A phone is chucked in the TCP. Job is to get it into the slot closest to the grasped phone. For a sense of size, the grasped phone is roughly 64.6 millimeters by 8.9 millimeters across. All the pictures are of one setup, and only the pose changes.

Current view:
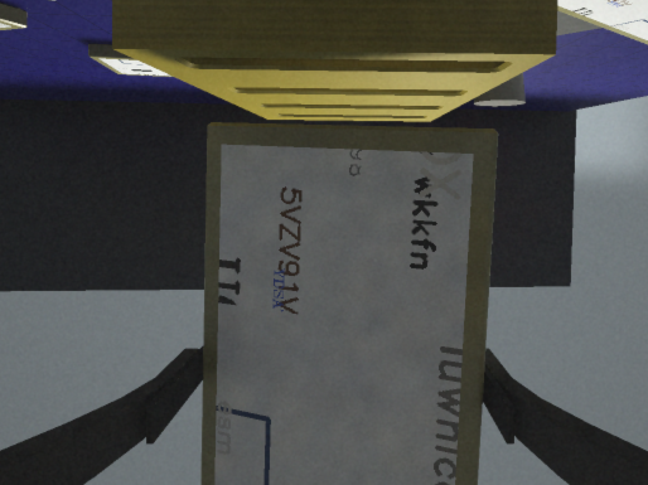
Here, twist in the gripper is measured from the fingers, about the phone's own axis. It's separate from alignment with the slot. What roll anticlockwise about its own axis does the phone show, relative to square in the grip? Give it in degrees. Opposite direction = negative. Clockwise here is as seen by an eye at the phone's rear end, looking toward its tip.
15.9
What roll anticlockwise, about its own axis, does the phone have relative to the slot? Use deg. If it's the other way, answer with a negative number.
15.8
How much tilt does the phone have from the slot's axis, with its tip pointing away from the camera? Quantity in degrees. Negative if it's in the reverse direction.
-1.1
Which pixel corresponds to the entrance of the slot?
[344, 65]

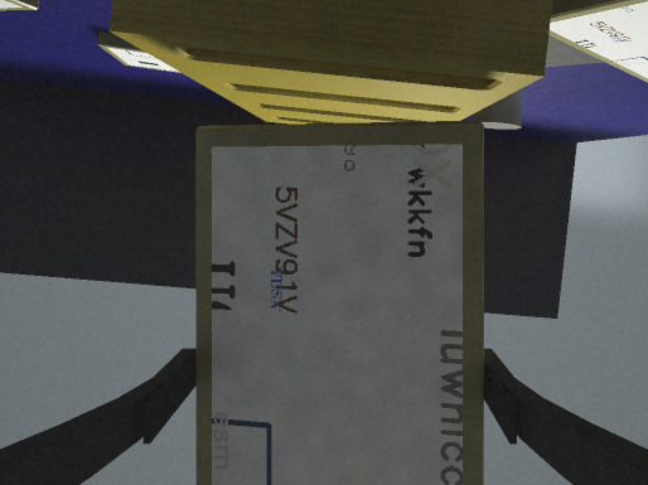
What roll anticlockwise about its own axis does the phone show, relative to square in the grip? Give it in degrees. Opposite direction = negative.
8.6
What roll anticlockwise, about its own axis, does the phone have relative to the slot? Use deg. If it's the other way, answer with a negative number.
8.6
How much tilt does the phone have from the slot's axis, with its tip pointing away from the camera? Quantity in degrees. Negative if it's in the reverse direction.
1.2
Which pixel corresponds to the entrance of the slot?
[337, 69]

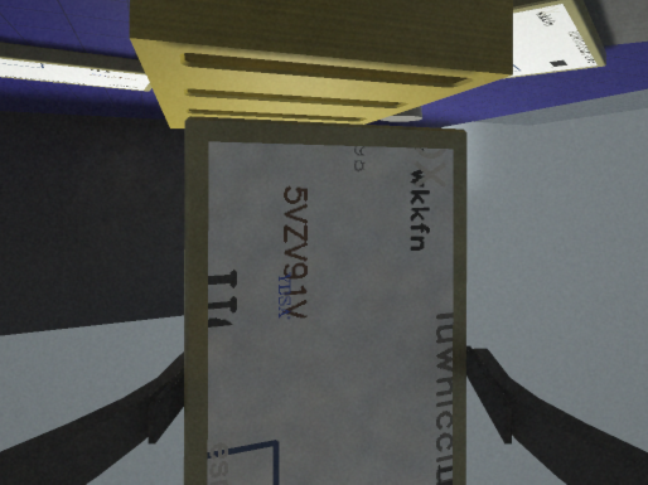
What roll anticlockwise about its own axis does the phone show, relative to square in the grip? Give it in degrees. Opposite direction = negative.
-19.7
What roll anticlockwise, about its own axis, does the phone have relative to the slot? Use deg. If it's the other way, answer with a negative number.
0.0
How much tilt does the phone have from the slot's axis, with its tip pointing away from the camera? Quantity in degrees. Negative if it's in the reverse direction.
0.0
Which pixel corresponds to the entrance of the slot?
[338, 72]

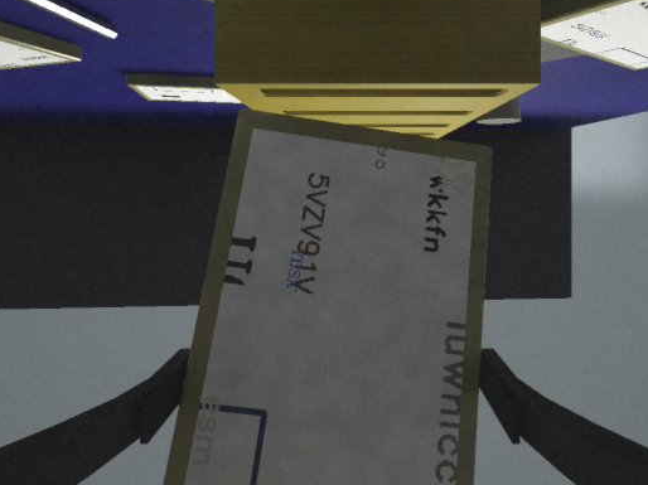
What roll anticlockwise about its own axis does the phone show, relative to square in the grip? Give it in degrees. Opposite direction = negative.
-5.9
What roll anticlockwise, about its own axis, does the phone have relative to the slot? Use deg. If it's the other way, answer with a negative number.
-5.0
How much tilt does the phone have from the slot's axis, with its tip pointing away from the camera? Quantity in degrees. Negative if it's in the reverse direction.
14.5
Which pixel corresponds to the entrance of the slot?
[380, 93]
